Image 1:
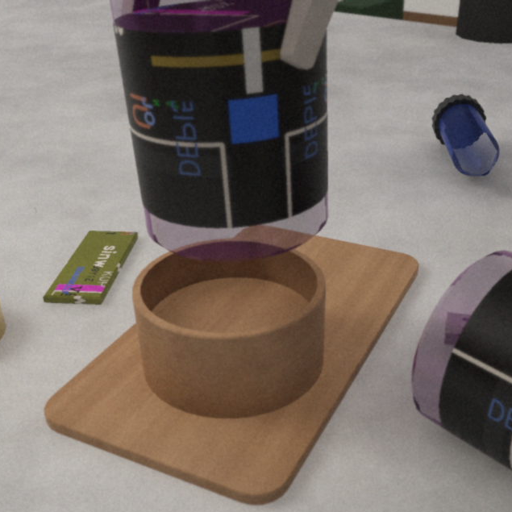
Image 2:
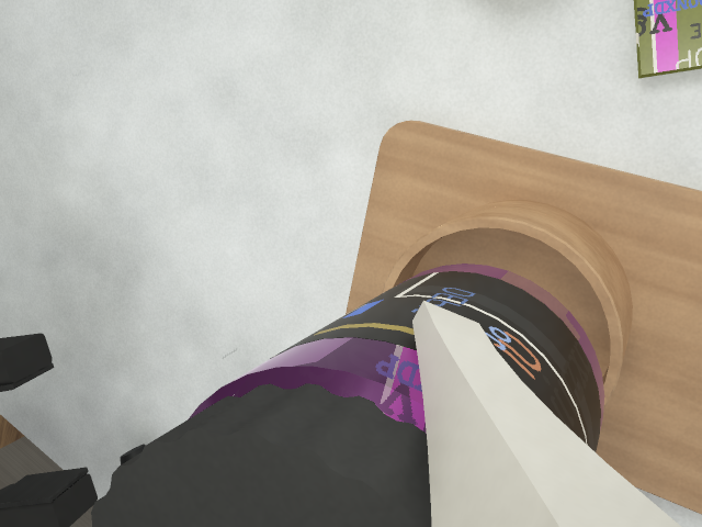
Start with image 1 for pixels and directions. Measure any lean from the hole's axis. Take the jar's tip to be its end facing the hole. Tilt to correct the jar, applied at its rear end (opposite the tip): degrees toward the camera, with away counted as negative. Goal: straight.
2°

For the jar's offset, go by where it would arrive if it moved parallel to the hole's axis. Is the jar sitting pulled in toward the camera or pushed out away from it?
Pushed out away from the camera, 1 mm.

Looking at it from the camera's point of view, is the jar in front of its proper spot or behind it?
behind

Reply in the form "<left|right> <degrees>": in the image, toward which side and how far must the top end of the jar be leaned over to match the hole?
right 2

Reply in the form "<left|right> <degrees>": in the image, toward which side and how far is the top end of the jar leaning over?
left 2

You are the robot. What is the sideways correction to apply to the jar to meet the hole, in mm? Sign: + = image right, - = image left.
-3 mm

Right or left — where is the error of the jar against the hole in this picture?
Right
